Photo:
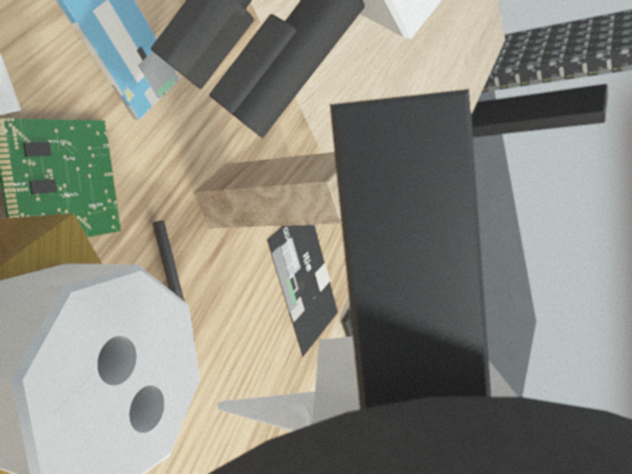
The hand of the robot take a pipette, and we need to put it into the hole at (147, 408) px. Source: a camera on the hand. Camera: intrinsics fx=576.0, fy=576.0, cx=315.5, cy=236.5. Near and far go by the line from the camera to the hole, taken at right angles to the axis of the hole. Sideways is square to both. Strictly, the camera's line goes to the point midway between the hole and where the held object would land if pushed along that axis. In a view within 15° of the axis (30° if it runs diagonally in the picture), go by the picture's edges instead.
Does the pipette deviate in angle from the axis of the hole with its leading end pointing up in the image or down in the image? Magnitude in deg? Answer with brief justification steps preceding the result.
Leading end at (220, 405)
20 mm back along its center line: (287, 411)
If it were straight, that would be at (284, 416)
The difference has a component of 5.3 px up in the image
At about 4.31 px/mm, that's 5.3 / 4.31 = 1.2 mm
Its back end leans asin(1.2 / 20) = 3° that way, so its leading end points down in the image
Final answer: 3° down
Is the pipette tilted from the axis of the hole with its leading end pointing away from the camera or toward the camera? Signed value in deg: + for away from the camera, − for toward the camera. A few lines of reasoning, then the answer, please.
If it were straight, the pipette would be seen about 51° from end-on
It's seen about 55° from end-on
Its back end leans 55 - 51 = 4° away from the camera, so its leading end points toward the camera
Final answer: -4
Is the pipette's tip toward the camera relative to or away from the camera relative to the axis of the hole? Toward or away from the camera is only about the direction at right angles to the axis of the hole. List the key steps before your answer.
Leading end at (220, 405), hole at (147, 408)
Gap along the axis ≈ 18.6 mm
Pushed straight in, it lands at (167, 396)
Its miss has a component of 17.1 px away from the camera
Scale that way ≈ 2.65 px/mm
Offset = 17.1 / 2.65 = 6.5 mm
Final answer: away
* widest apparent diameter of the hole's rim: 49 px
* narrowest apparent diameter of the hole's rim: 33 px
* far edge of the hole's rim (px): (163, 411)
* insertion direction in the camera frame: [-0.86, 0.02, 0.51]
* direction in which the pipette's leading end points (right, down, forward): [-0.89, 0.06, 0.45]
